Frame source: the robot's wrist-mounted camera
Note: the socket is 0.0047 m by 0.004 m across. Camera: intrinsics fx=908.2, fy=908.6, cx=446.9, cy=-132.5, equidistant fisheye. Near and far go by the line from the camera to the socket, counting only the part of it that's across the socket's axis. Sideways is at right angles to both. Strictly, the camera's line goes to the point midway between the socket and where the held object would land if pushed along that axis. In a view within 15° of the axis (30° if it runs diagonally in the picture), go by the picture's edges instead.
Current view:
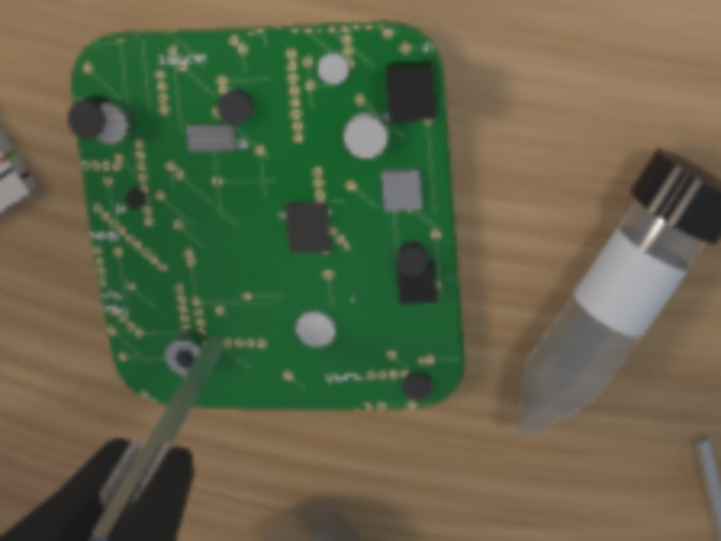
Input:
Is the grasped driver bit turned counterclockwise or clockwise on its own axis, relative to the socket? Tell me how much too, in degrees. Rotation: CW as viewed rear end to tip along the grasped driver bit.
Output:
Can't tell exactly from this view: somewhere between 37 deg clockwise and 11 deg counterclockwise. A closer look or another angle would help.
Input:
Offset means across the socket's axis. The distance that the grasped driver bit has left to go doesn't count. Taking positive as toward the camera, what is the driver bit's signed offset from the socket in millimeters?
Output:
+11.5 mm
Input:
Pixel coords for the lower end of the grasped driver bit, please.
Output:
(215, 343)
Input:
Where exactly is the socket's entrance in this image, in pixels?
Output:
(185, 358)
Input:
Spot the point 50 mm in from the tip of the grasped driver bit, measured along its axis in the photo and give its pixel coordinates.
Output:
(124, 504)
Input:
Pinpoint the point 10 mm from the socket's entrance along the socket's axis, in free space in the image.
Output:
(170, 383)
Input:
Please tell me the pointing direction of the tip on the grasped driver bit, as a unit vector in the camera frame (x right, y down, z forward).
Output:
[0.01, 0.05, 1.00]
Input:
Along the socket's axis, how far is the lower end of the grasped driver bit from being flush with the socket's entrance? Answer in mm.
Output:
8.1 mm
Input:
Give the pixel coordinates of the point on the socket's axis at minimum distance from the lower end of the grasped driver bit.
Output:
(173, 378)
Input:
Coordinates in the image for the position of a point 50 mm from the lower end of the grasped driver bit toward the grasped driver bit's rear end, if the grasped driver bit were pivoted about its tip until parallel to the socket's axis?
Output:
(124, 504)
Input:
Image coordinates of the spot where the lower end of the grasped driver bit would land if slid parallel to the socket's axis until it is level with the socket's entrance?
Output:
(225, 324)
